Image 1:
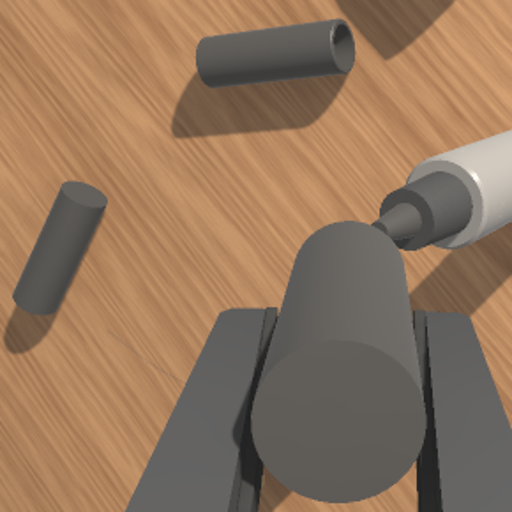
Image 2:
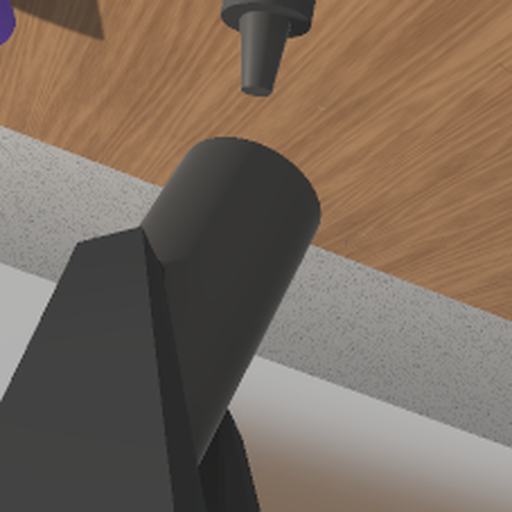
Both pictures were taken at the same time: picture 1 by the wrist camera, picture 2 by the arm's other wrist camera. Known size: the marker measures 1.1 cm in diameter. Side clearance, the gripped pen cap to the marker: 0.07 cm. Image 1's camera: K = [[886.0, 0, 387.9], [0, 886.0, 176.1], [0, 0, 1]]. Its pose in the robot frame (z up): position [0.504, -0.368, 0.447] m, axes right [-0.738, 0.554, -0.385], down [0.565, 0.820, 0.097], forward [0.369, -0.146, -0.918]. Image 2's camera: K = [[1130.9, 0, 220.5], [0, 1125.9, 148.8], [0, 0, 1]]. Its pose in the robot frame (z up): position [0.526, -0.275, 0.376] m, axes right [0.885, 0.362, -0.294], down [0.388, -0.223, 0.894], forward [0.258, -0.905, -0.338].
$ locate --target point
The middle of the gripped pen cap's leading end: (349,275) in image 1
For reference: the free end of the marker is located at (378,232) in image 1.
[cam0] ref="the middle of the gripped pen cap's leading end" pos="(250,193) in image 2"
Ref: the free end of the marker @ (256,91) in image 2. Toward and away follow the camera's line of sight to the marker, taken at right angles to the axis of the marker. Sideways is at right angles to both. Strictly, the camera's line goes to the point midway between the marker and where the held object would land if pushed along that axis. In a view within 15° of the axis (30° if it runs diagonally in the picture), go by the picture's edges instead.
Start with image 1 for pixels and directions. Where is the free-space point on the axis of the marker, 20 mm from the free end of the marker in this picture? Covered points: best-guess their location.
(295,268)
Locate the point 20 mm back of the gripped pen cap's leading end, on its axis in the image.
(345,326)
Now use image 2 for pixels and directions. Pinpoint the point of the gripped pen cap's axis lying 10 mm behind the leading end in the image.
(210,262)
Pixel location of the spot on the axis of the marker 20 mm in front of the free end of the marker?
(231,275)
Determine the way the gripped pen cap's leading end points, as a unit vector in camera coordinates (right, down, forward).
[0.40, -0.64, 0.66]
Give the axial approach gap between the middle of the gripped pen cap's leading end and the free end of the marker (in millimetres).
12.1
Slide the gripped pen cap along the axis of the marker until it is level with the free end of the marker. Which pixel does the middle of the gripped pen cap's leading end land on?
(265,80)
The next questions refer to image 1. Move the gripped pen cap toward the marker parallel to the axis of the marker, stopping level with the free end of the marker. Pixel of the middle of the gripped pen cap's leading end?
(395,252)
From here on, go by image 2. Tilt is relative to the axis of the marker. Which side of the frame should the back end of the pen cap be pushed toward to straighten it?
Right
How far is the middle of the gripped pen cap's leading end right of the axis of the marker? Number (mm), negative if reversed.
0.8
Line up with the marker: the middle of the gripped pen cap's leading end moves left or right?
left
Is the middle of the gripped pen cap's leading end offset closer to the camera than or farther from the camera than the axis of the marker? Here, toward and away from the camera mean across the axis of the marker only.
closer
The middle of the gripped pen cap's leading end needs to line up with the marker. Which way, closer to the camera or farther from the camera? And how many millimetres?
3.8 mm farther
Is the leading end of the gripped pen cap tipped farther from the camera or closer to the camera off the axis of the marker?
farther
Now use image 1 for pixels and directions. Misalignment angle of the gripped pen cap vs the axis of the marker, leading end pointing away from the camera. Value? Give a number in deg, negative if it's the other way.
30
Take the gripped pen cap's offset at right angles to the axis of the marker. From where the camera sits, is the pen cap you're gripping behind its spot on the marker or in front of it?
In front
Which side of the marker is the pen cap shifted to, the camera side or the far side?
The camera side, 1.3 mm.
